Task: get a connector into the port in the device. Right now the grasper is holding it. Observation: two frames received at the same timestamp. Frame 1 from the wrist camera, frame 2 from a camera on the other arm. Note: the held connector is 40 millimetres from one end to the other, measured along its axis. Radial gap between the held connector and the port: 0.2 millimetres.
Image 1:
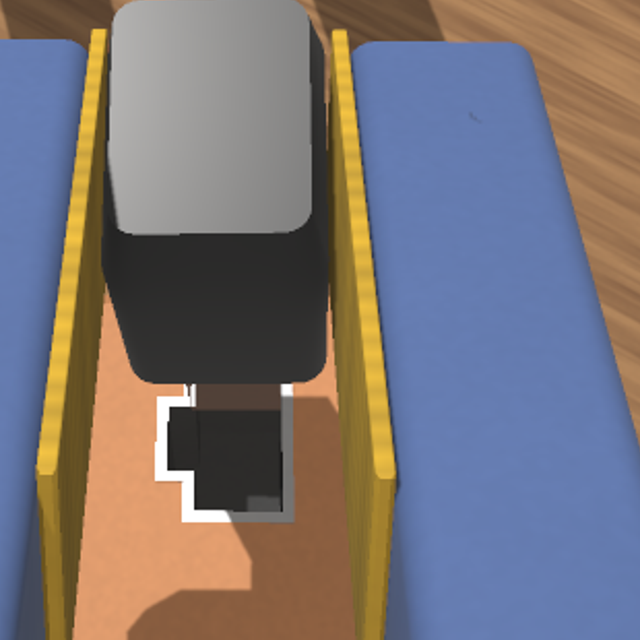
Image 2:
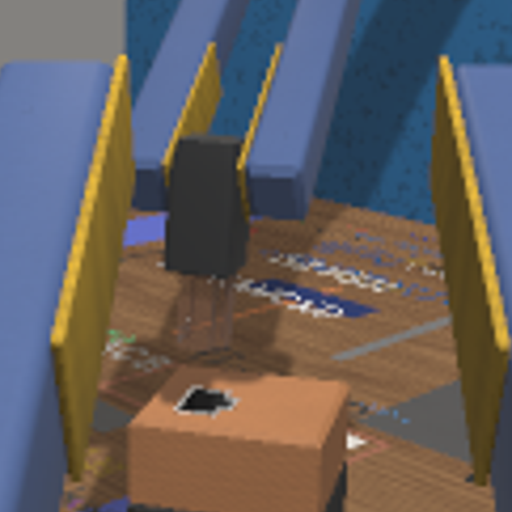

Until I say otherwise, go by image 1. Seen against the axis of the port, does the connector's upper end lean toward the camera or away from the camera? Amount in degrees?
toward, 5 deg
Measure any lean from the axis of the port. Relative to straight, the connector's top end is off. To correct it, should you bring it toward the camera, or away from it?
away
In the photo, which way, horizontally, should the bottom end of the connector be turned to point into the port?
Left
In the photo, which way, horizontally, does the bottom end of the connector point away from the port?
Right
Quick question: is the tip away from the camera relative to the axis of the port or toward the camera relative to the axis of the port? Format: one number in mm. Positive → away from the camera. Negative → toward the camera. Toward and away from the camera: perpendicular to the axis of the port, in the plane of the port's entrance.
3.4
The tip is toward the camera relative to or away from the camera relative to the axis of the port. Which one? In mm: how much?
away, 3.4 mm
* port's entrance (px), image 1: (238, 439)
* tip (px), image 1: (236, 335)
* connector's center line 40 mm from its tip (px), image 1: (209, 113)
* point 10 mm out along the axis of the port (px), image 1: (237, 393)
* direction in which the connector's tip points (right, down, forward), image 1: [0.08, 0.40, 0.91]
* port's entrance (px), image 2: (203, 401)
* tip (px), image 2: (200, 344)
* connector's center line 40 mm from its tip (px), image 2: (214, 138)
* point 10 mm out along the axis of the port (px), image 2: (204, 354)
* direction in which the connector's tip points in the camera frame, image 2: [-0.07, 0.99, 0.09]
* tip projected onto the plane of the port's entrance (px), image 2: (198, 407)
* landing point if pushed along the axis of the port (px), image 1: (237, 398)
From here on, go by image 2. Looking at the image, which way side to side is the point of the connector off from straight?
Left
